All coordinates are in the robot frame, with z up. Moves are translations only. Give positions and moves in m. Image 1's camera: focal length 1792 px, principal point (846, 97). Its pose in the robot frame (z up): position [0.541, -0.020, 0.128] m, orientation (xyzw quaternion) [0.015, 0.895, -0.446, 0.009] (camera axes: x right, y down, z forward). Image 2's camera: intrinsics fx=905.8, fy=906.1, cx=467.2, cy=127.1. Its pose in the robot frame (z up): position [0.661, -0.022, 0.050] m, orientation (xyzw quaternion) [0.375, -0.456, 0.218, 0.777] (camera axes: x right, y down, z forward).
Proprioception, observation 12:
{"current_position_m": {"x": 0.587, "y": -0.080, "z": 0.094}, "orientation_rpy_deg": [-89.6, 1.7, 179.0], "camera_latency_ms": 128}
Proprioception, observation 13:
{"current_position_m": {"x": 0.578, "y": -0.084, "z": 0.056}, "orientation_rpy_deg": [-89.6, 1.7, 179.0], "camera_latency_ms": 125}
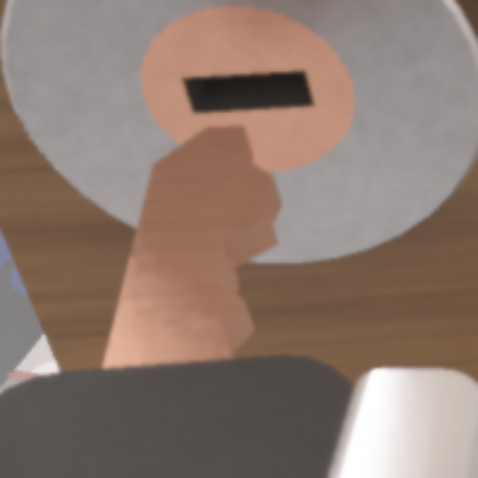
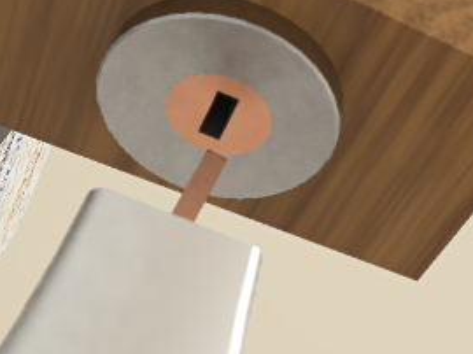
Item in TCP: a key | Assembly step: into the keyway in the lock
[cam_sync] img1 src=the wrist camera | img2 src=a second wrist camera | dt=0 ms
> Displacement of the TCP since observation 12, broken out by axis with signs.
{"x": -0.009, "y": -0.004, "z": -0.038}

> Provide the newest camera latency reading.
125 ms

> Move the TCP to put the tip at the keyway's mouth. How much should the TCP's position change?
{"x": 0.001, "y": -0.007, "z": -0.001}
